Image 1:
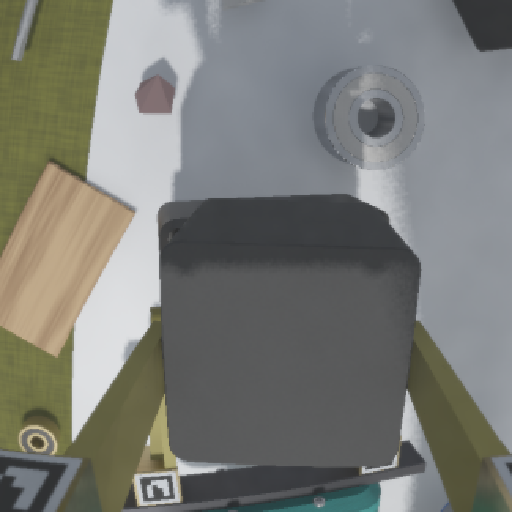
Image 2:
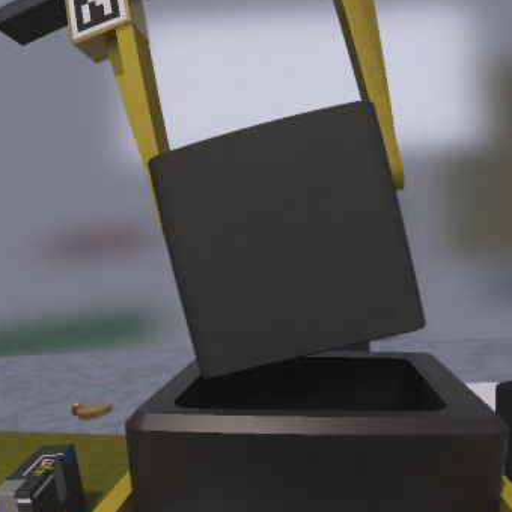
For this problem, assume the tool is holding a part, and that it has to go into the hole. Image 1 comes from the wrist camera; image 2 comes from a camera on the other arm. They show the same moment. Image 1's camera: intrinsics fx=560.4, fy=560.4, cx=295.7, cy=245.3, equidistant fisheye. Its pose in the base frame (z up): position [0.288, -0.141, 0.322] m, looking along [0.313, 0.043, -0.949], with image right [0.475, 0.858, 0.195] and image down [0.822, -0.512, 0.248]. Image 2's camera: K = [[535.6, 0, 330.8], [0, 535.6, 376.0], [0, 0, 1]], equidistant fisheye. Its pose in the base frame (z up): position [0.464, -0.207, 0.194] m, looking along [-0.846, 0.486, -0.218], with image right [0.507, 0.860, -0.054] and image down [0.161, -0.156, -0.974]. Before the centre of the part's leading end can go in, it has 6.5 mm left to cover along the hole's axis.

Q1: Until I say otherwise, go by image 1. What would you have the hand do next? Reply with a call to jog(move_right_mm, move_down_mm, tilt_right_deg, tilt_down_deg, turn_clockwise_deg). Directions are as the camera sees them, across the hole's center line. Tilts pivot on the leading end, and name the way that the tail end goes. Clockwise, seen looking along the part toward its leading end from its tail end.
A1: jog(-1.0, 17.7, 14, 1, -2)
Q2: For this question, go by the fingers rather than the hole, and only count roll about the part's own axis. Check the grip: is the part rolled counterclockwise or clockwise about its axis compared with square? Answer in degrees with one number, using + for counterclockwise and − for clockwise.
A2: -2.0
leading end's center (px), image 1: (286, 288)
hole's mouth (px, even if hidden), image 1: (278, 336)
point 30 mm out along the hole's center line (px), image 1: (305, 382)
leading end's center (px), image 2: (316, 337)
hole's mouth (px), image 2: (311, 377)
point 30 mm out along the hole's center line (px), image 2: (313, 242)
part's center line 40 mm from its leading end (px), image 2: (278, 183)
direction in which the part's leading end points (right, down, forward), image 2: [0.23, 0.95, 0.21]
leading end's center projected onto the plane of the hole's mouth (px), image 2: (315, 362)
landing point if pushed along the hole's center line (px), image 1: (280, 281)
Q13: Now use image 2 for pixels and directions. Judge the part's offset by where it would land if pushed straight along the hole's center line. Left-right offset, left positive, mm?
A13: -1.1 mm
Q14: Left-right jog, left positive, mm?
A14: 1.1 mm
